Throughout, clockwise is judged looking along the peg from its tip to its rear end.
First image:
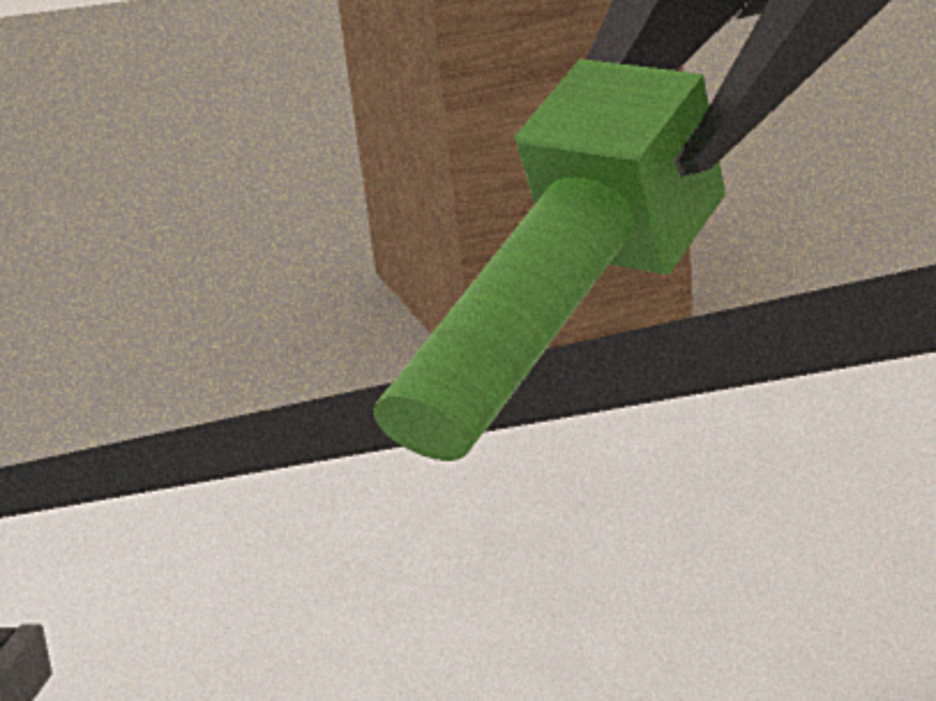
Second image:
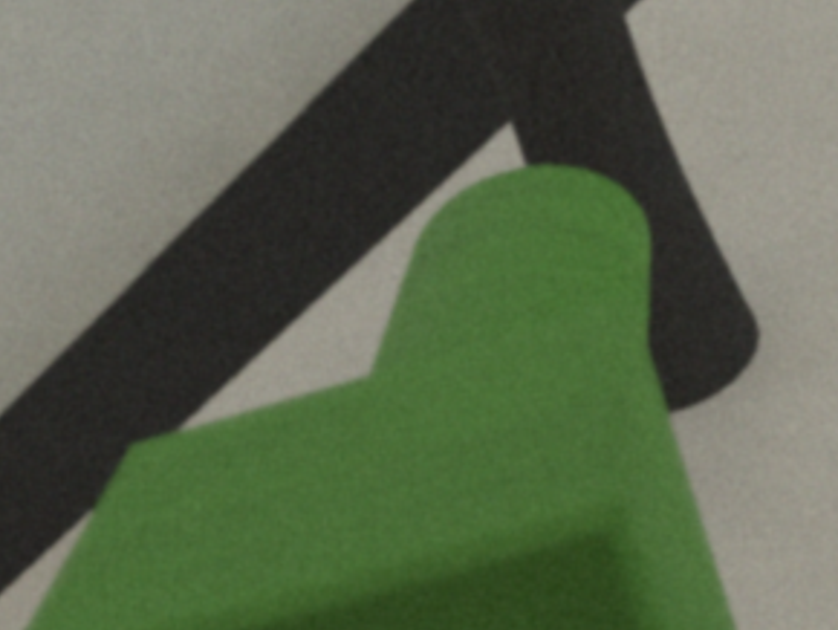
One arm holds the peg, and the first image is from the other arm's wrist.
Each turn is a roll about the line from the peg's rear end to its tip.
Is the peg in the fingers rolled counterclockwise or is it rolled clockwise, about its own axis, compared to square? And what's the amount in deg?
clockwise, 17°
